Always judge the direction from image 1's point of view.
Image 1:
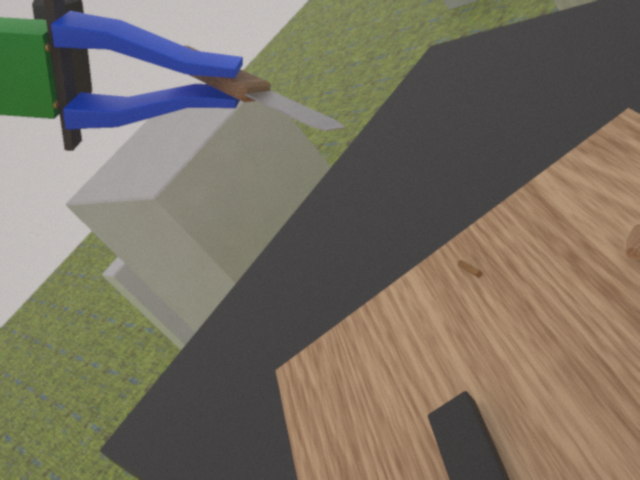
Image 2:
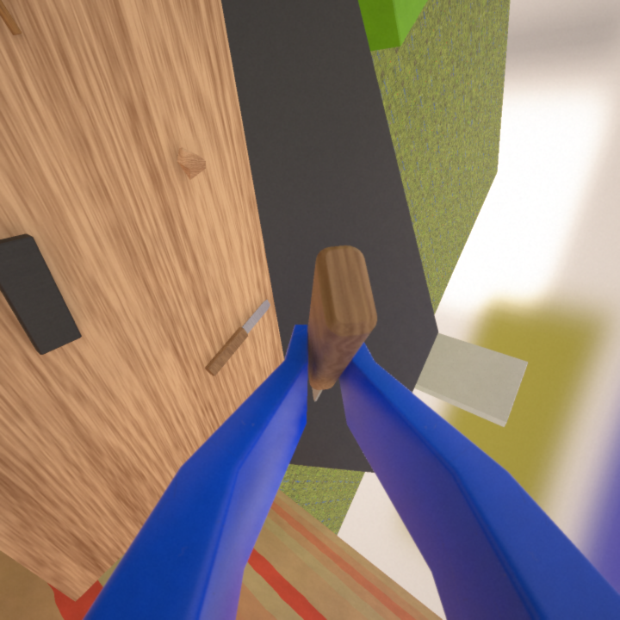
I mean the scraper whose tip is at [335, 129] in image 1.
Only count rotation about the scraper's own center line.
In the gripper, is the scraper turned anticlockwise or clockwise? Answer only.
clockwise
